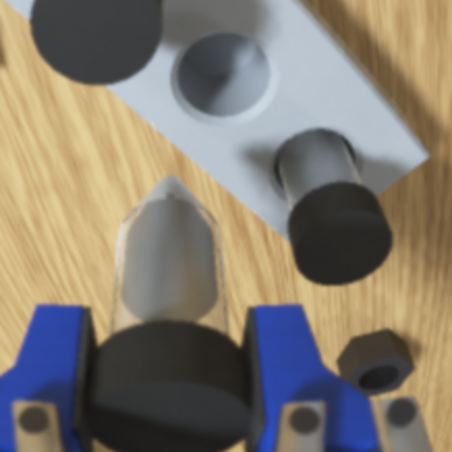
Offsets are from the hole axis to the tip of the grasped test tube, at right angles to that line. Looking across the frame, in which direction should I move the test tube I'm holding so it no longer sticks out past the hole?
To the right.
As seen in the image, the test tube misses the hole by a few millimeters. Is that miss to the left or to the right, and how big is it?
To the left, 16 mm
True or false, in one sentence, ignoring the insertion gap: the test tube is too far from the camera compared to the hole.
True, it is too far from the camera.
